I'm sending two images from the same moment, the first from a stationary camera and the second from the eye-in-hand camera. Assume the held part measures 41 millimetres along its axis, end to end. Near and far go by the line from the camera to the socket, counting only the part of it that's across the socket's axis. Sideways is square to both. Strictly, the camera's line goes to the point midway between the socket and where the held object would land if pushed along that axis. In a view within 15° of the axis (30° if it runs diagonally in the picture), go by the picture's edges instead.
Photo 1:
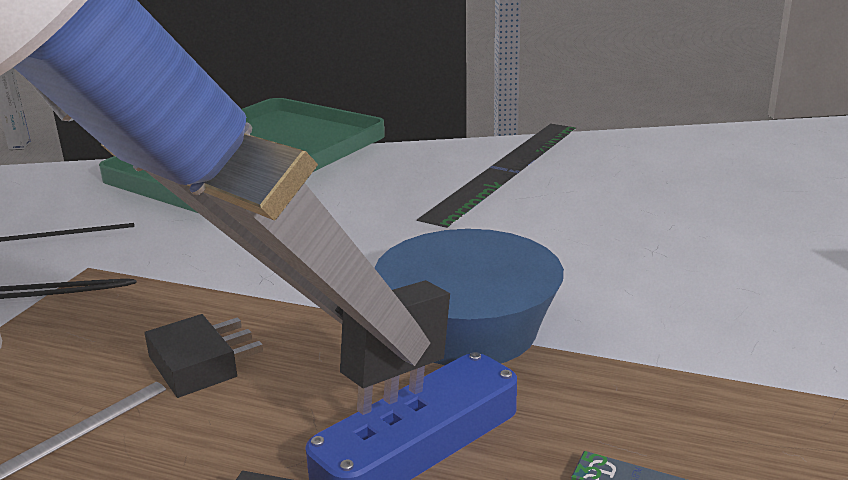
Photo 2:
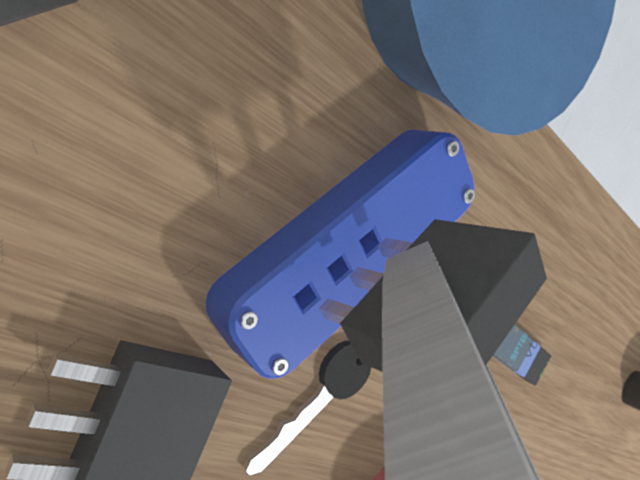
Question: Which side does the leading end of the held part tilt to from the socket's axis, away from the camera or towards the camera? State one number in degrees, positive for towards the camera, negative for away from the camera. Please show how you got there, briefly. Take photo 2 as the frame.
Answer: If it were straight, the held part would be seen about 41° from end-on
It's seen about 46° from end-on
Its tail end leans 46 - 41 = 5° away from the camera, so its leading end points towards the camera
=> 5
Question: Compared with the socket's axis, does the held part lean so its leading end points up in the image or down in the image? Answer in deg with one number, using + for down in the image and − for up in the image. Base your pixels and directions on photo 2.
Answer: 6
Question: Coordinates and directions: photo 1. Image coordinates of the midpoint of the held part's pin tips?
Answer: (390, 400)
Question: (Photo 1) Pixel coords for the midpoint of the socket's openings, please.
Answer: (391, 417)
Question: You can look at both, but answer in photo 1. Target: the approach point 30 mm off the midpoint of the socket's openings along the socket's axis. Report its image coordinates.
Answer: (388, 347)
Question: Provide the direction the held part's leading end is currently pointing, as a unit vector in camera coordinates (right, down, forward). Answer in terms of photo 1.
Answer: [-0.08, 0.93, 0.36]
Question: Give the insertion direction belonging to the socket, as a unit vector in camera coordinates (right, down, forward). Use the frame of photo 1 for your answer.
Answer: [0.03, 0.90, 0.44]
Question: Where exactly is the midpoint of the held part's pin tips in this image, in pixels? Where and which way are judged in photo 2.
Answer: (356, 276)
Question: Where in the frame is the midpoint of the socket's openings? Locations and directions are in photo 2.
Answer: (340, 269)
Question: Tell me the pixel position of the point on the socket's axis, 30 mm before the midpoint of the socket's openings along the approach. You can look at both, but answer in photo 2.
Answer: (418, 304)
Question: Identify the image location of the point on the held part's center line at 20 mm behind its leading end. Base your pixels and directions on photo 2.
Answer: (417, 293)
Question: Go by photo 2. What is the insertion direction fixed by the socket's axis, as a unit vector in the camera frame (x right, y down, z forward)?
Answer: [-0.55, -0.22, 0.80]
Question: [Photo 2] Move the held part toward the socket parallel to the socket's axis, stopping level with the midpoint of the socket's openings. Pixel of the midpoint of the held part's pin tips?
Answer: (339, 268)
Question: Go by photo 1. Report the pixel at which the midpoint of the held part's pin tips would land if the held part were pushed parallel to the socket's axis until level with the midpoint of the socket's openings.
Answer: (391, 417)
